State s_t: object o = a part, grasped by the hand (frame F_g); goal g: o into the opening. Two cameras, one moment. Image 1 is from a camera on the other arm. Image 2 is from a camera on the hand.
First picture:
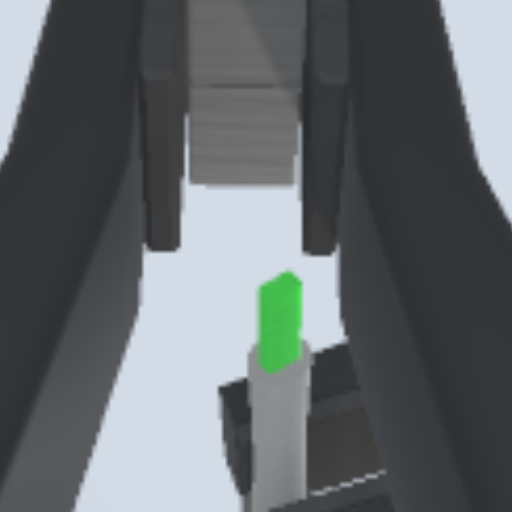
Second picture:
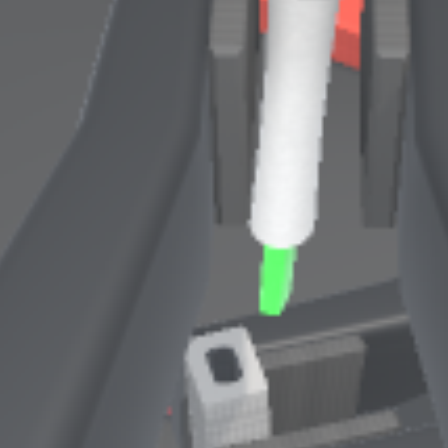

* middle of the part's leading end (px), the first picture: (279, 285)
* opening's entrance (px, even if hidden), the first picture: (242, 154)
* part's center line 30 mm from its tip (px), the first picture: (279, 460)
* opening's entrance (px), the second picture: (224, 364)
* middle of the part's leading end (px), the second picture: (274, 300)
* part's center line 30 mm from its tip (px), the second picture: (297, 67)
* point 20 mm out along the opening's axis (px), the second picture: (215, 235)
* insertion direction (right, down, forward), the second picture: [-0.02, 0.76, 0.65]
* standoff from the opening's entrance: 13 mm
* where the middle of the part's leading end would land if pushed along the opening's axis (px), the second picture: (277, 380)
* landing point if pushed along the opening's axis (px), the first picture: (284, 197)
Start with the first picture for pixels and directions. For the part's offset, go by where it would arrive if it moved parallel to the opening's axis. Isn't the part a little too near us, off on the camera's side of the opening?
Yes
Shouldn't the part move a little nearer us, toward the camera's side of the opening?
No
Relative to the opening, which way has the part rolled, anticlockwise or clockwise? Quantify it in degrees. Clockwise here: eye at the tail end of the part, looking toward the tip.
clockwise, 36.9°
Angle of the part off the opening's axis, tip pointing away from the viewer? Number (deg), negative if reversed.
3.9
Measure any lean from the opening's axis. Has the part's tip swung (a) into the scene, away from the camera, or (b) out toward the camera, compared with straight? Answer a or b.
a
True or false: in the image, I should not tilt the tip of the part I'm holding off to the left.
True
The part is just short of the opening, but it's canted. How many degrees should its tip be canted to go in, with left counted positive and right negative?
-2.0°
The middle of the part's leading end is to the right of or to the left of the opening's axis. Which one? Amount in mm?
right, 4 mm
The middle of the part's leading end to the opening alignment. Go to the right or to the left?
left
